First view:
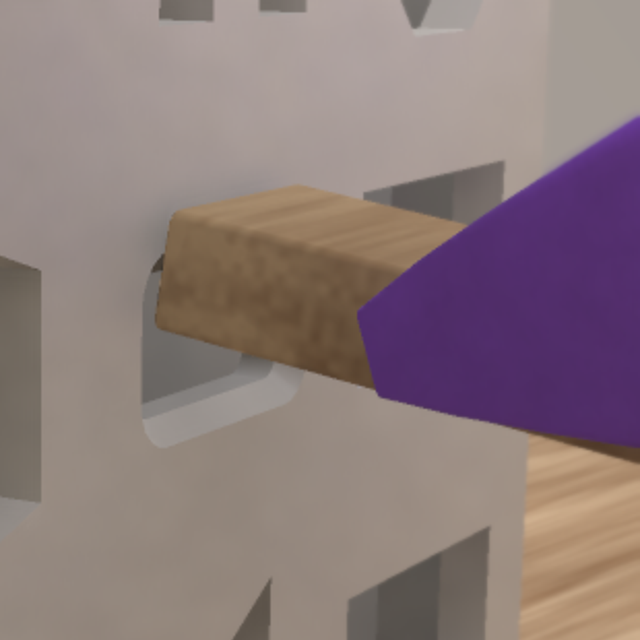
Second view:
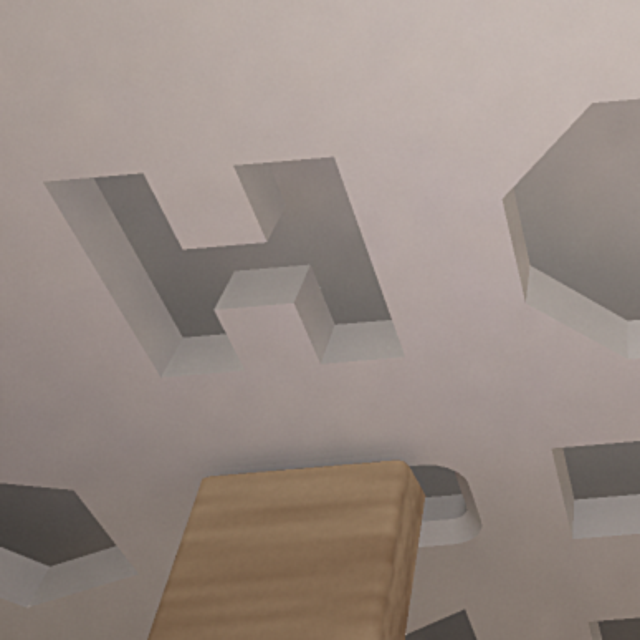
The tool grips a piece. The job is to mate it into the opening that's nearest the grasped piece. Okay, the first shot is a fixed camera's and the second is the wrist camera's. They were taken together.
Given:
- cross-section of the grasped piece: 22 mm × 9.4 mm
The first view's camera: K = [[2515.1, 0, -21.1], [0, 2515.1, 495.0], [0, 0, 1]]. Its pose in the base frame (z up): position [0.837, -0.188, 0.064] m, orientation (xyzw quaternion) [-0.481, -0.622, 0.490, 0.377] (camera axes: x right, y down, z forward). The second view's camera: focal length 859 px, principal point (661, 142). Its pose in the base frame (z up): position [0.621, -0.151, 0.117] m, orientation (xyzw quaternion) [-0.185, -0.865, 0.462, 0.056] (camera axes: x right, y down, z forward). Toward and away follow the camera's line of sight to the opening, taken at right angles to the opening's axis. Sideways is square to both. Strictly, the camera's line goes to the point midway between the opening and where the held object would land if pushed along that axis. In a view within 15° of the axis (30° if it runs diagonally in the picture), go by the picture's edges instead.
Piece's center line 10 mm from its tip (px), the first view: (342, 283)
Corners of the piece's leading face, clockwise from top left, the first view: (169, 210), (302, 182), (283, 292), (151, 331)
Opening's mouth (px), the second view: (352, 513)
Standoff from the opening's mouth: 0.9 mm
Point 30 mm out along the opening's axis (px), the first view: (587, 369)
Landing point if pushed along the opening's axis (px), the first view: (220, 253)

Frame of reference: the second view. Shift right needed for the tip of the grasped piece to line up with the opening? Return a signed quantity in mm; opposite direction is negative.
+4.5

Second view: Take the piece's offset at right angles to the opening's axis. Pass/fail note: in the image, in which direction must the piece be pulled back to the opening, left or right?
Right
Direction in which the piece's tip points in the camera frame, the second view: [-0.06, -0.68, 0.73]
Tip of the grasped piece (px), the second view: (316, 487)
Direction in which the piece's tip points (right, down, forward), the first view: [-0.82, -0.27, 0.50]
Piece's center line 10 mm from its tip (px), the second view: (293, 584)
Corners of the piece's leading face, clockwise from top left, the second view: (197, 476), (405, 458), (428, 498), (234, 514)

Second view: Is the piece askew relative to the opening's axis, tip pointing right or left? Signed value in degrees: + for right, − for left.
-3.9

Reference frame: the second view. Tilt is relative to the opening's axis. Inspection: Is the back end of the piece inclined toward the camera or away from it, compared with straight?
The back end is inclined 7.8° away from the camera.

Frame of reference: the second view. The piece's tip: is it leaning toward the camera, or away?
toward
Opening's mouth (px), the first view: (229, 331)

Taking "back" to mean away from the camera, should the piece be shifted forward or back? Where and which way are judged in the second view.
back

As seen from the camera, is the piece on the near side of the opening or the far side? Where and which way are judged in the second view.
near
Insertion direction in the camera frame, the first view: [-0.83, -0.13, 0.54]
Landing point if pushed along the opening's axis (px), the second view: (319, 480)
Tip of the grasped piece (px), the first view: (229, 253)
